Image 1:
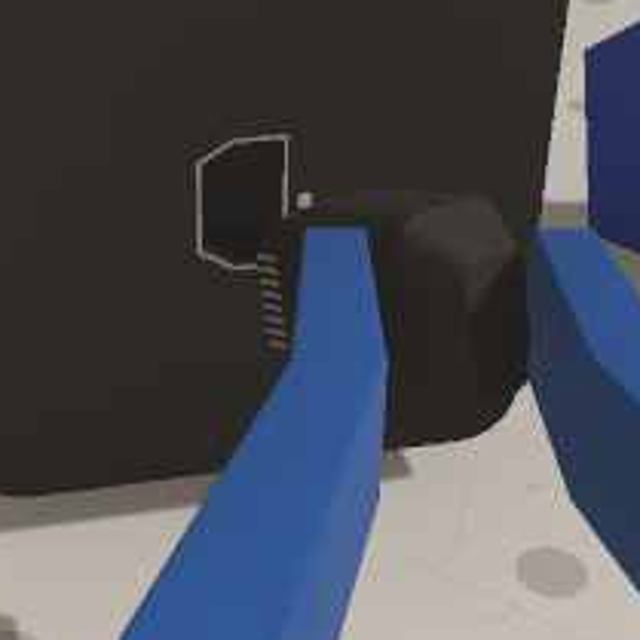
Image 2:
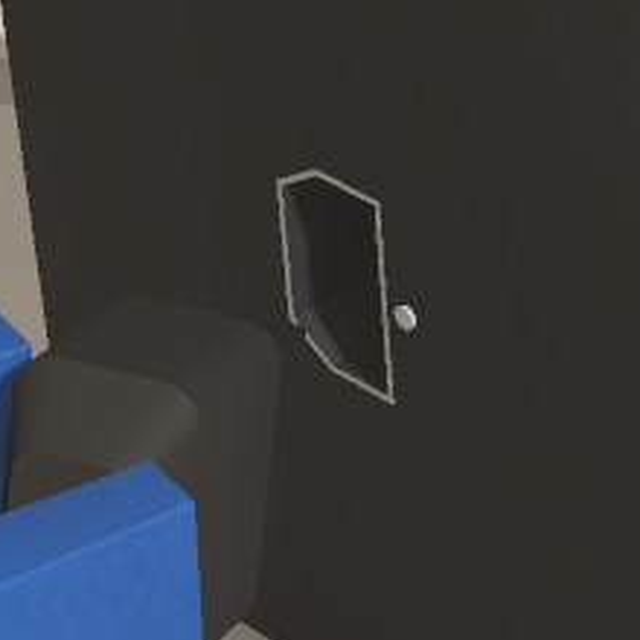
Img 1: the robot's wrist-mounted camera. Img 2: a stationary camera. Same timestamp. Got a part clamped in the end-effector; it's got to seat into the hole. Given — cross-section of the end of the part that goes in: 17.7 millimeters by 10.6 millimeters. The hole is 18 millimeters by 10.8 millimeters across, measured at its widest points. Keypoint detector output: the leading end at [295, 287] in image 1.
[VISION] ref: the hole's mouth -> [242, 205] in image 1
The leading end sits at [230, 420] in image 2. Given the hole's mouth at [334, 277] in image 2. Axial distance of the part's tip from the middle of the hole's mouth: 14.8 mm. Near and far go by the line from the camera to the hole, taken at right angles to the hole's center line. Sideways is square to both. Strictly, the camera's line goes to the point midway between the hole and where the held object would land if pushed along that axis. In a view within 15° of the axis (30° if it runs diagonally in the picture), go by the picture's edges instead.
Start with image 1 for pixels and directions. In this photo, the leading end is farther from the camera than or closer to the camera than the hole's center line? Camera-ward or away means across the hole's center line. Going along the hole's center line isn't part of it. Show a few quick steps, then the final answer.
Image 1: leading end at [295, 287], hole at [242, 205]
Image 2: leading end at [230, 420], hole at [334, 277]
Let g be the gap along the axis, d the offset away from image 1's camera, and s the offset to the right in image 1
s ≈ 1.8 mm
In image 1 it looks 11.7 mm out along the axis: 0.49 g + 0.87 d - 0.01 s = 11.7
In image 2 it looks 12.4 mm out along the axis: 0.84 g + 0.19 d - 0.51 s = 12.4
Solving: g = 14.7 mm, d = 5.2 mm
=> Farther
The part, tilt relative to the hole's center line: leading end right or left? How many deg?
Left, 31°
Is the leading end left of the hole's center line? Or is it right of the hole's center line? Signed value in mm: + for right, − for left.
1.8
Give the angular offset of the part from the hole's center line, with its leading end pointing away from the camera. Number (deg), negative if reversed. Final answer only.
9
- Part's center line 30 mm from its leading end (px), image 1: [477, 321]
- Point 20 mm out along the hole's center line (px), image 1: [276, 283]
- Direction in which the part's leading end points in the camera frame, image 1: [-0.60, -0.11, 0.79]
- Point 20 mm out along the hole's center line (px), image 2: [144, 388]
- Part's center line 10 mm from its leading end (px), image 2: [183, 458]
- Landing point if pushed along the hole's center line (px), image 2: [368, 337]
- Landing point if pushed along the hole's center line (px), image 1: [268, 230]
